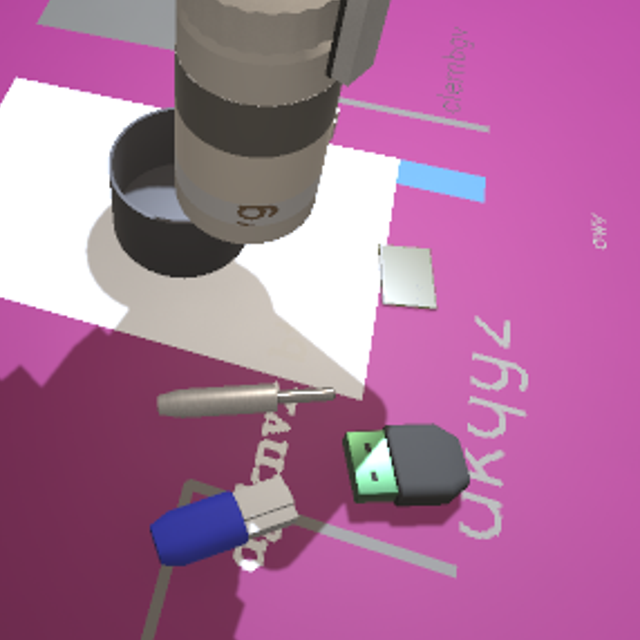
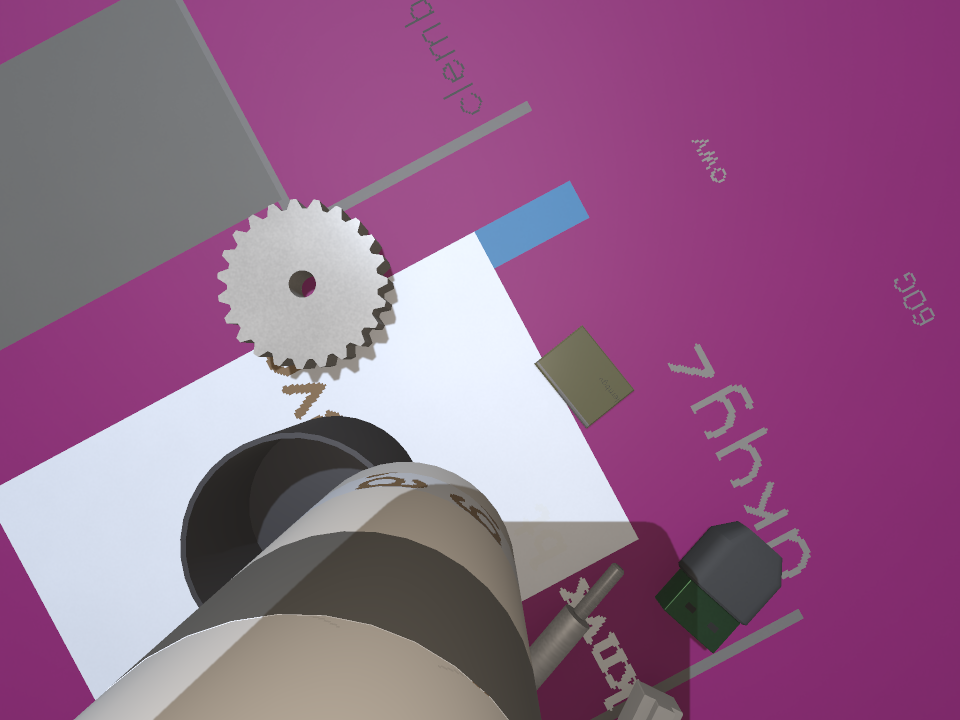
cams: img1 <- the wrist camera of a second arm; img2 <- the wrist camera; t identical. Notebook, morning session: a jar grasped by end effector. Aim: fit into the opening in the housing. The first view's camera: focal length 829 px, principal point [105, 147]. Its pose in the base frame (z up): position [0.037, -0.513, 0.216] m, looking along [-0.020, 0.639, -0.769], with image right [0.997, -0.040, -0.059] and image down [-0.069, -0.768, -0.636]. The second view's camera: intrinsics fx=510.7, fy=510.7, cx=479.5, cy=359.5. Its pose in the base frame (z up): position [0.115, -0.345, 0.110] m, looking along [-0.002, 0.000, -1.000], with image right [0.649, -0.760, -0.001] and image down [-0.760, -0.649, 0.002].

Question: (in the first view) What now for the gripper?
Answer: Move the jar 20 mm left and 17 mm to the far side. Then guide it straight in.
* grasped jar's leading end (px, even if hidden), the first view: [244, 189]
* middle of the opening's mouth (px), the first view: [182, 161]
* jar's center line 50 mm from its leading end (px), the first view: [257, 75]
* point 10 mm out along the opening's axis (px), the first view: [183, 142]
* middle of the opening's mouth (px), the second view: [293, 546]
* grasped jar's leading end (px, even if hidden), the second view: [407, 566]
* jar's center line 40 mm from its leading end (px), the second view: [360, 700]
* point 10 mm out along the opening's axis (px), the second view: [275, 564]
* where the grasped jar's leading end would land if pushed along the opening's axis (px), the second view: [413, 547]
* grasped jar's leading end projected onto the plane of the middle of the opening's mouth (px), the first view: [242, 208]
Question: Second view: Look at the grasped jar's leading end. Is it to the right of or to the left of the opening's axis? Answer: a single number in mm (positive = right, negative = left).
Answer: 27
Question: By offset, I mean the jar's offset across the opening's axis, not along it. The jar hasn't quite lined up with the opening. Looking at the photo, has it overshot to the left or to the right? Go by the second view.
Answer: It has overshot to the right.
